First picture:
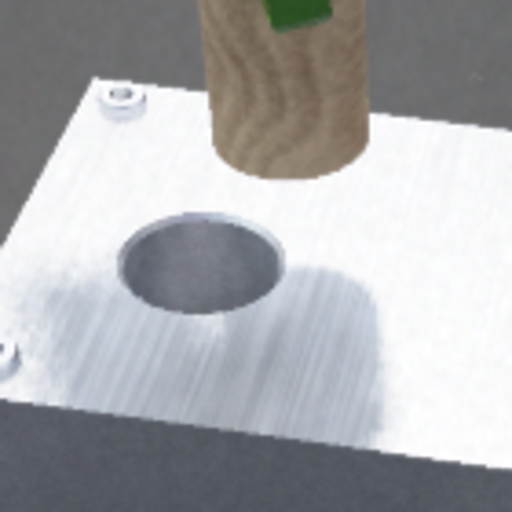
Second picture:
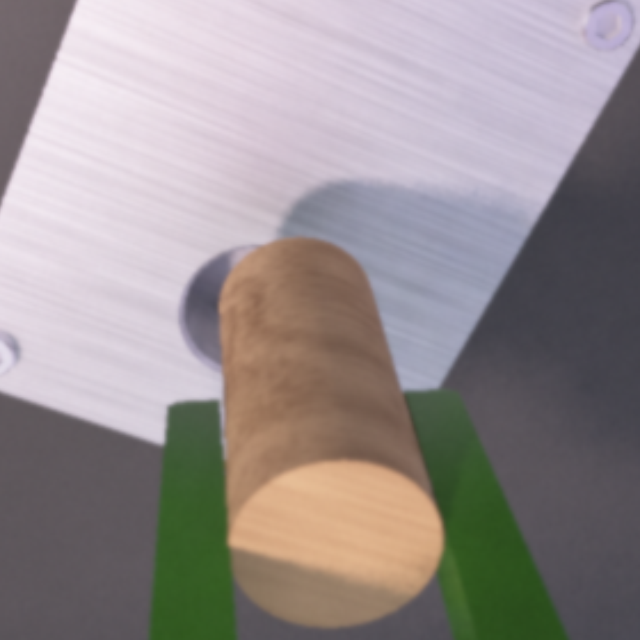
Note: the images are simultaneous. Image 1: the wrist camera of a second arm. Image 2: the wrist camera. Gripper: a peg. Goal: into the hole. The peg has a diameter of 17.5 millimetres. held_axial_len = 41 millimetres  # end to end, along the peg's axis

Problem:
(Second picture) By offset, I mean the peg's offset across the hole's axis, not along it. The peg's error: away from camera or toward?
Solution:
Toward the camera.
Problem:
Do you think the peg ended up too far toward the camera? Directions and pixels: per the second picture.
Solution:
Yes
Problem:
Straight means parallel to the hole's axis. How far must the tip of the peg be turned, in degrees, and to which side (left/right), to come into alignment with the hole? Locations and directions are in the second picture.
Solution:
2 degrees, left
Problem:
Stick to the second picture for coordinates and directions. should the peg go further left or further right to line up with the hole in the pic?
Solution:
further left
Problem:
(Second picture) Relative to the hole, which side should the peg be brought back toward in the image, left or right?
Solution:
Left
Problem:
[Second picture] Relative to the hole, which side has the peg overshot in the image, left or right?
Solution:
Right
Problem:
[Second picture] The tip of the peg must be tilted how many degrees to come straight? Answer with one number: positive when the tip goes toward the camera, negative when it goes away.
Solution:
-2°
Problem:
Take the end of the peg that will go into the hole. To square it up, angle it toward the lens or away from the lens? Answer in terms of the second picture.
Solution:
Away from the lens
